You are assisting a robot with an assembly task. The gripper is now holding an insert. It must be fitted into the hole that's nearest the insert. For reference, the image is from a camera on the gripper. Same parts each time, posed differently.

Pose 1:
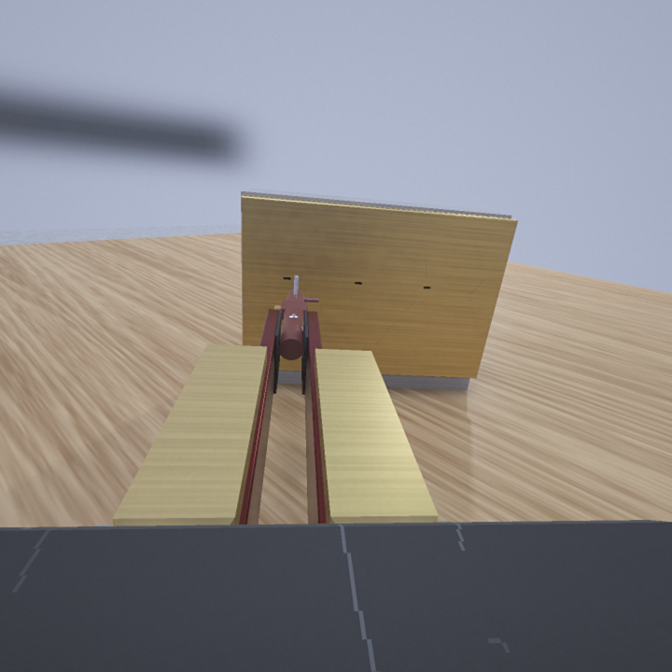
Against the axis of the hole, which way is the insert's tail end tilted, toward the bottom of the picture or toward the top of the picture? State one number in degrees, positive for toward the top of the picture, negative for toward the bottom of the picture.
-0.5

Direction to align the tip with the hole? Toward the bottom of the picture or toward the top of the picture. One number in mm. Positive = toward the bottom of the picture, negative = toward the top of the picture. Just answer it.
-1.6

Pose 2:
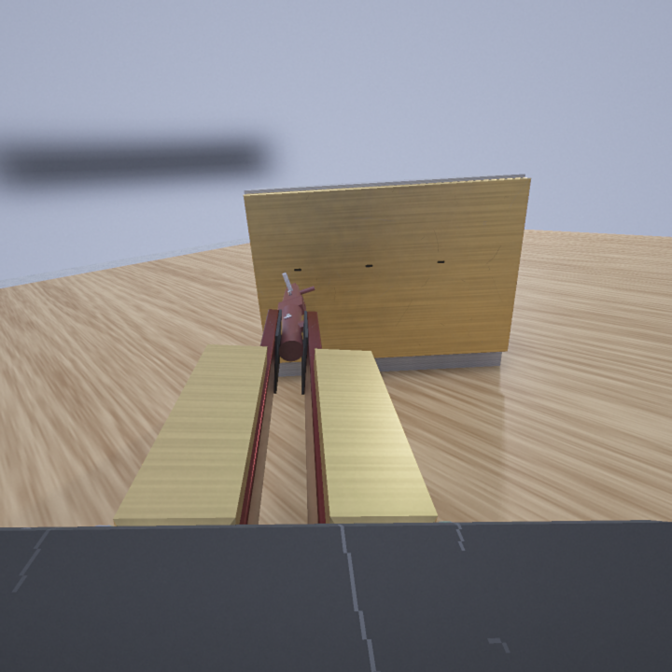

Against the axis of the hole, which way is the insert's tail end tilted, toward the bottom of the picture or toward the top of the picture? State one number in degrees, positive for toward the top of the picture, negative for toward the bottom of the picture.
-3.0

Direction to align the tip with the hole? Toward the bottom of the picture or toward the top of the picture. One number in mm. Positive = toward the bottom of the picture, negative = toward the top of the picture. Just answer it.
-2.7

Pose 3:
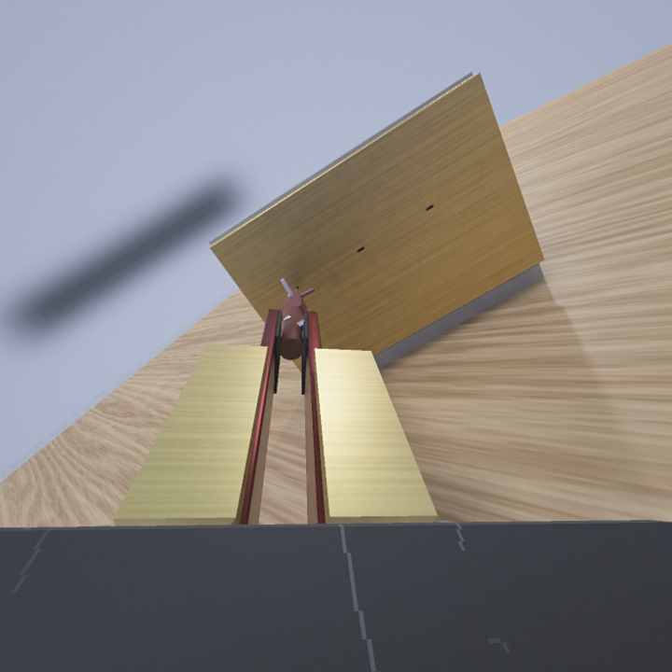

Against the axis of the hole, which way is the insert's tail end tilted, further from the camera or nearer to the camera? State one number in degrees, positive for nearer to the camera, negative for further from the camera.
0.0

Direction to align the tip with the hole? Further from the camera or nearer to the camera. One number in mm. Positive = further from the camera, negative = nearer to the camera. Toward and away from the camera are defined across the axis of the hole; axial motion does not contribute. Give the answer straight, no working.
0.9
